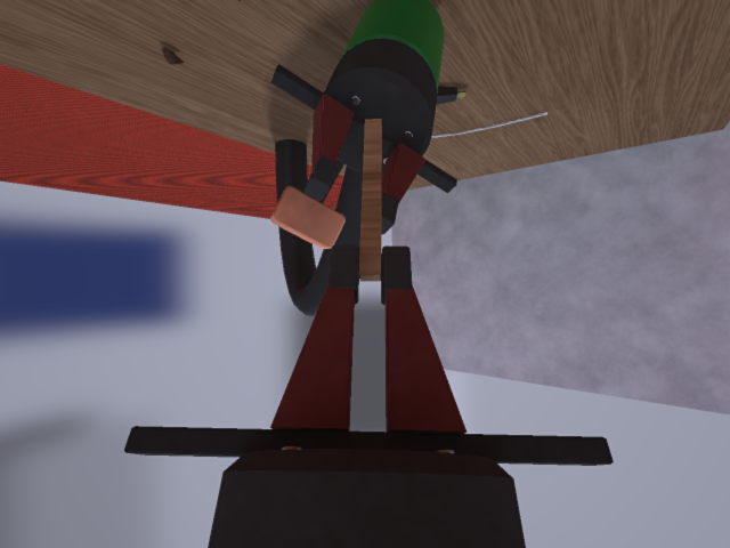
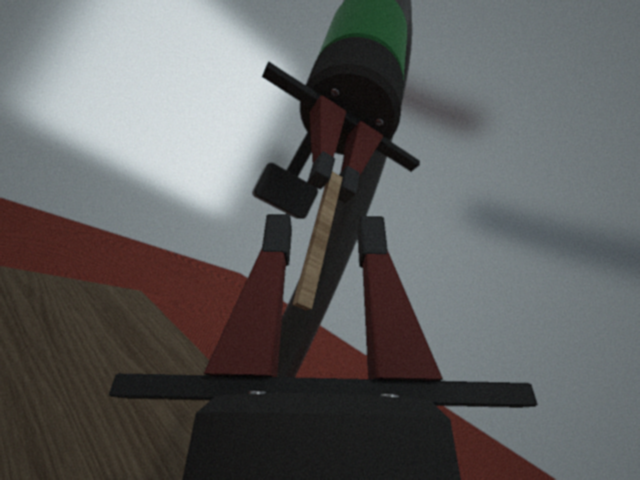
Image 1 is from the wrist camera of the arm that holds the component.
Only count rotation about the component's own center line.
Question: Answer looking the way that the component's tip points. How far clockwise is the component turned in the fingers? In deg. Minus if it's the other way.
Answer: -6
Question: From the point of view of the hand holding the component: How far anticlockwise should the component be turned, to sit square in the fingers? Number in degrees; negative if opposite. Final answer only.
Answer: -6
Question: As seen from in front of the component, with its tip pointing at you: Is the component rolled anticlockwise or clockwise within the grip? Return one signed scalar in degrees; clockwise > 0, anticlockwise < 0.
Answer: 6
